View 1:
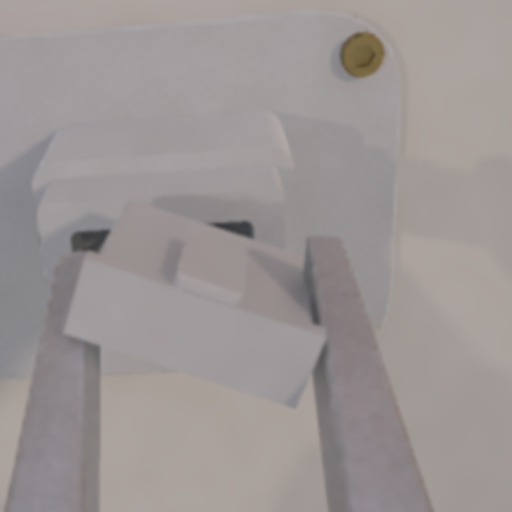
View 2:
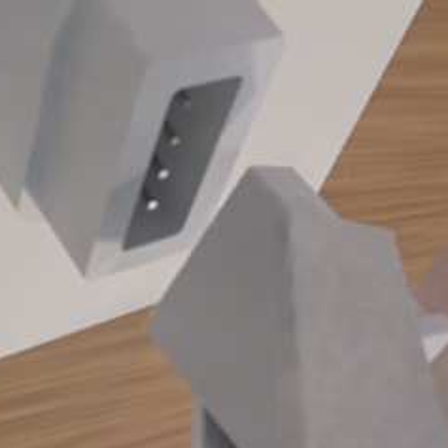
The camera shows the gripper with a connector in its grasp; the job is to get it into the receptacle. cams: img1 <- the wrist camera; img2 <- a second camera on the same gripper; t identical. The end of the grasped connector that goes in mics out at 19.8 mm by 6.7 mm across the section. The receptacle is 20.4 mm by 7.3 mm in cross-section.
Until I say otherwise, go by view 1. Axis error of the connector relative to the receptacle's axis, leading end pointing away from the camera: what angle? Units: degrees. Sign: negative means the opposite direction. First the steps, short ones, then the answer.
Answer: If it were straight, the connector would be seen about 21° from end-on
It's seen about 18° from end-on
Its tail end leans 21 - 18 = 3° toward the camera, so its leading end points away from the camera
Answer: 3
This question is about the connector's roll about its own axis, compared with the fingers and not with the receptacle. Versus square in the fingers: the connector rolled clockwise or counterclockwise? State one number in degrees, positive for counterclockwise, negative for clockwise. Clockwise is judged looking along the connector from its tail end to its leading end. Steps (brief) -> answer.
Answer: Across its leading end, its midline runs from [118, 227] to [296, 285]
Square in the fingers, that would run from [115, 260] to [302, 252]
So it's rolled about 21° clockwise
Answer: -21
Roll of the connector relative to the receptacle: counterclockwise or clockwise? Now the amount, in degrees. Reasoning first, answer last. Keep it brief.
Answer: Across its leading end, its midline runs from [118, 227] to [296, 285]
Matched to the receptacle, that would run from [115, 259] to [302, 253]
So it's rolled about 21° clockwise
Answer: Clockwise, 21°
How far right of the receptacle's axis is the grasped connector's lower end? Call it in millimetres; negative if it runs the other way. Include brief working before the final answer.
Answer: Leading end at [207, 256], receptacle at [163, 257]
Gap along the axis ≈ 5.8 mm
Pushed straight in, it lands at [207, 237]
Its miss has a component of 43.3 px right
Scale that way ≈ 8.98 px/mm
Offset = 43.3 / 8.98 = 4.8 mm
Answer: 4.8
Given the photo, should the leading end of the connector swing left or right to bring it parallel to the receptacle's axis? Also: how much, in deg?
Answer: Left, 4°
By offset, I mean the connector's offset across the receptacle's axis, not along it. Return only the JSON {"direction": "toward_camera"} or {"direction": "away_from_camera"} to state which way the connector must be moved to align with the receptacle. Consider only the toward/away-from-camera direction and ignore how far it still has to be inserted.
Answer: {"direction": "away_from_camera"}
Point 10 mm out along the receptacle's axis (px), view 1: [160, 292]
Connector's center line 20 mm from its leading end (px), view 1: [193, 328]
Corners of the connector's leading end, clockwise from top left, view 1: [127, 197], [308, 256], [285, 313], [109, 256]
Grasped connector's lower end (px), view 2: [213, 248]
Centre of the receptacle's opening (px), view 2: [177, 170]
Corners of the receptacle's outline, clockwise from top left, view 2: [173, 90], [245, 73], [181, 233], [119, 253]
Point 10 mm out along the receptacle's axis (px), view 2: [237, 254]
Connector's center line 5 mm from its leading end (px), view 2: [246, 286]
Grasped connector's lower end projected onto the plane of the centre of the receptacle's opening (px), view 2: [181, 202]
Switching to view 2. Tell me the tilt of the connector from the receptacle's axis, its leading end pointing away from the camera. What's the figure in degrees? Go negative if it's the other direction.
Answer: 1
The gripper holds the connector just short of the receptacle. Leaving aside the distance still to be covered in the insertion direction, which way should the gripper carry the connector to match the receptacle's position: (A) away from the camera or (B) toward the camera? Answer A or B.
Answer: B
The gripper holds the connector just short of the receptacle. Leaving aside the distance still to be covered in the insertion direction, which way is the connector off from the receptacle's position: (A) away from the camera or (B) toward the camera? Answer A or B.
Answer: A
